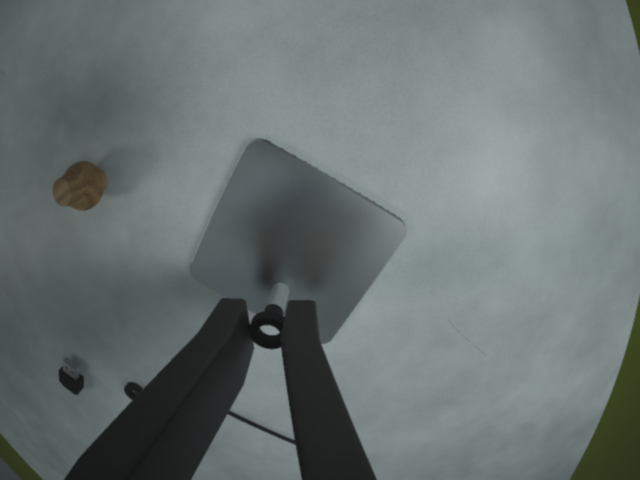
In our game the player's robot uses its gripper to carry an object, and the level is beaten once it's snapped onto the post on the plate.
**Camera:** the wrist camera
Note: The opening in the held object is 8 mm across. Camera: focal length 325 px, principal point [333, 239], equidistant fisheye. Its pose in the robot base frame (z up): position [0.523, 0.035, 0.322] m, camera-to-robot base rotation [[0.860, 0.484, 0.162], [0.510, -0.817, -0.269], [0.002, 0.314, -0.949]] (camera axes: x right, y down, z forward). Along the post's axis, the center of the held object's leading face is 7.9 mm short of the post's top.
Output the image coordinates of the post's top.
[273, 312]
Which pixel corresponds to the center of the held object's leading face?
[270, 326]
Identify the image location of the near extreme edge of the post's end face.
[276, 304]
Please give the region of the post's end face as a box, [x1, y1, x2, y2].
[264, 303, 283, 320]
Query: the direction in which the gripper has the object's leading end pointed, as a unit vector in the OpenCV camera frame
[0.00, -0.40, 0.92]
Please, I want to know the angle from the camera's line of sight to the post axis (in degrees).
32.8
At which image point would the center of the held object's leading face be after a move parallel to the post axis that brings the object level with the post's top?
[274, 314]
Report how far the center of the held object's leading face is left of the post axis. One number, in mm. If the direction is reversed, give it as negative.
0
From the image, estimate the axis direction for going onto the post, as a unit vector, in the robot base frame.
[0.00, 0.00, -1.00]
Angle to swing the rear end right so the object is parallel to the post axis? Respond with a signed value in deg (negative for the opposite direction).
-1.7
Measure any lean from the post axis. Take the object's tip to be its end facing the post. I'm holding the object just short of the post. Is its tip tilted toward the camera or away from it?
Toward the camera.
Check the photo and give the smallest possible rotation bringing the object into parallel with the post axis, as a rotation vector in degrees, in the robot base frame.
[-5, -3, 0]
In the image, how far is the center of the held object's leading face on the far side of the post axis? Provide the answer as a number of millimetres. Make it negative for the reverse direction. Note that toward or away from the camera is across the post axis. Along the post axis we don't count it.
+1
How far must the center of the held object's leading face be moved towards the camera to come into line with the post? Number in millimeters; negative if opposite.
+1
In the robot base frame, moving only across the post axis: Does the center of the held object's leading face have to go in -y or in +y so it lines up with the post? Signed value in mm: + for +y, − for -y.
+1
